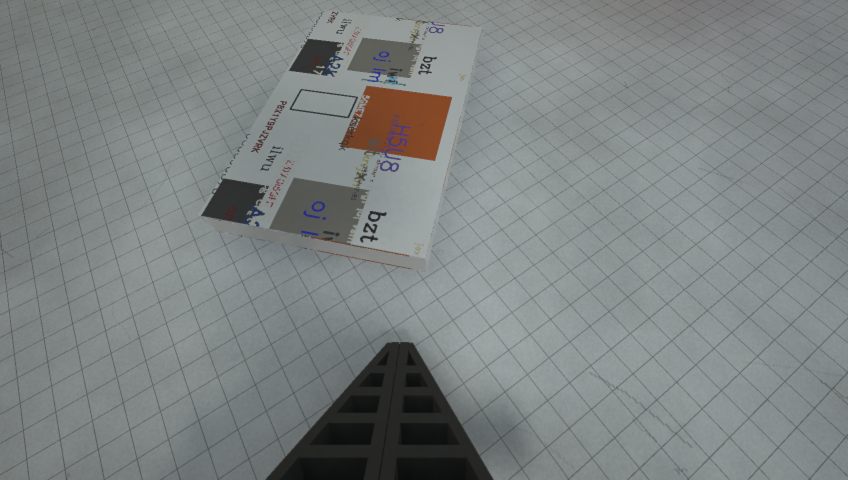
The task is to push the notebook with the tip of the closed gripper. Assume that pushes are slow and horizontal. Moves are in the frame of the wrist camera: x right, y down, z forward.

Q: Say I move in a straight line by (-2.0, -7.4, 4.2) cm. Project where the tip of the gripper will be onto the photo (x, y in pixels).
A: (358, 144)

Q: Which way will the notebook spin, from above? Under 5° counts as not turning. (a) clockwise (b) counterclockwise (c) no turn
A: c
